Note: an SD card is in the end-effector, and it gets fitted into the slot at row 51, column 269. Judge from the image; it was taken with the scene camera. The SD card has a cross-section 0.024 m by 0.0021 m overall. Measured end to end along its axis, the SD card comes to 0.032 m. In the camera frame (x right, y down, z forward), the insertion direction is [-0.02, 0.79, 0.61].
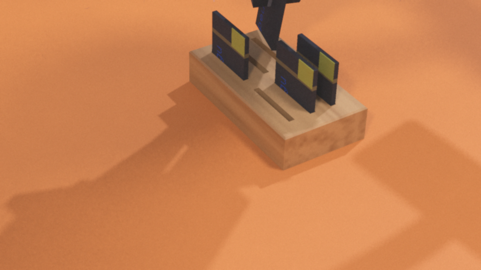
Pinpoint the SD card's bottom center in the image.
(265, 37)
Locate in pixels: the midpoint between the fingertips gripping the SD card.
(274, 0)
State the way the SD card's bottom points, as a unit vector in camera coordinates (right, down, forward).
[-0.16, 0.84, 0.52]
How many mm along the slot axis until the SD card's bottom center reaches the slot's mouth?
3 mm
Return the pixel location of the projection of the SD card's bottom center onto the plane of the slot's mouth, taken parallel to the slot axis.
(265, 42)
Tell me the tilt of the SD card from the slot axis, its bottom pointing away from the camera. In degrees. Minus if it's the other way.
-6.1
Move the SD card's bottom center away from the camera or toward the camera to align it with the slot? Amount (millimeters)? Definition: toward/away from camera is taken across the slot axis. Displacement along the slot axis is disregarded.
7 mm toward
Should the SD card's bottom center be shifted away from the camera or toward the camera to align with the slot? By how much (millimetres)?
7 mm toward
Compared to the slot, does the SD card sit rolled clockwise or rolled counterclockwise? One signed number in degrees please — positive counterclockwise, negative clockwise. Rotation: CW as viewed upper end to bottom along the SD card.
-17.9
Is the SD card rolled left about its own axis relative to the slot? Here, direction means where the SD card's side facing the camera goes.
yes
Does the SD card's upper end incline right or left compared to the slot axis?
right
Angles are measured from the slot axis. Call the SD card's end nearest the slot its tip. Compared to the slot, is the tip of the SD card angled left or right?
Left.
